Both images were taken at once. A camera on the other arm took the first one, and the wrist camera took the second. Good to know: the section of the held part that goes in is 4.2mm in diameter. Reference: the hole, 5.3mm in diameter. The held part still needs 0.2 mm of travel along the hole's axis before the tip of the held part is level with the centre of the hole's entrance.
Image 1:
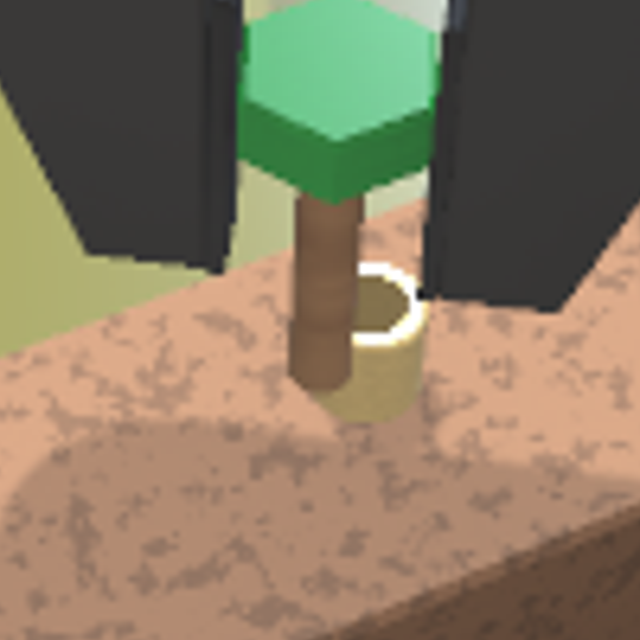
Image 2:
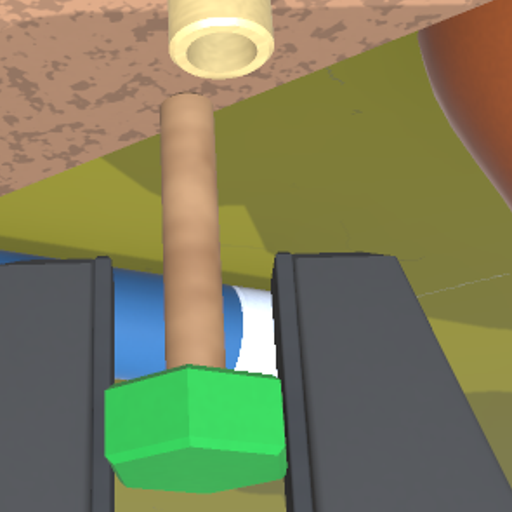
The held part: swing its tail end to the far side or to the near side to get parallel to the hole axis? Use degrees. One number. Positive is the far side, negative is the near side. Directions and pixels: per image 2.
0
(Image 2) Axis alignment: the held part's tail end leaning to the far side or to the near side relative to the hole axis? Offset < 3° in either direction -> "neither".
neither
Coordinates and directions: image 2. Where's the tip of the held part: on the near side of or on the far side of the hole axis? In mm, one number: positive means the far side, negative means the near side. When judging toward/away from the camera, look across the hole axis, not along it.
6.5
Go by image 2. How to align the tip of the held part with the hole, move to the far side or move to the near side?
Near side
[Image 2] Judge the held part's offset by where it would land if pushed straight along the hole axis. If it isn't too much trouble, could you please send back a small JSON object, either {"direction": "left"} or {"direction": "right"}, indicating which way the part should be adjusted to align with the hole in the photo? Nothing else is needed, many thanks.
{"direction": "right"}
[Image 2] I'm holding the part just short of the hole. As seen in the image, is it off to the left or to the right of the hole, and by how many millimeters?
To the left, 2.9 mm
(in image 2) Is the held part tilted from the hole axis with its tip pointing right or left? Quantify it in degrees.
0°
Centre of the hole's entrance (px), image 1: (371, 303)
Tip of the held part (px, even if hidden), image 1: (319, 372)
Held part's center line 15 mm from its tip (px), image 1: (329, 220)
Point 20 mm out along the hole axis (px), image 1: (388, 94)
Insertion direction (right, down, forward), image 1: [0.00, 0.62, 0.78]
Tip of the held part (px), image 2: (186, 103)
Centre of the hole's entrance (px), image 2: (221, 53)
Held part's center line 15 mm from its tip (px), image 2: (192, 279)
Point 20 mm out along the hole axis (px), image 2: (235, 306)
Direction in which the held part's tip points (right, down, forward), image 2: [-0.03, -0.87, 0.49]
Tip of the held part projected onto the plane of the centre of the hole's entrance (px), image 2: (186, 101)
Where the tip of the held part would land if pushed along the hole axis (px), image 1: (319, 374)
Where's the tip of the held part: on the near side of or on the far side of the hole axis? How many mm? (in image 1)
6.4 mm to the near side
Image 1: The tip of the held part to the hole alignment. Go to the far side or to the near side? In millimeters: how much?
6.4 mm to the far side
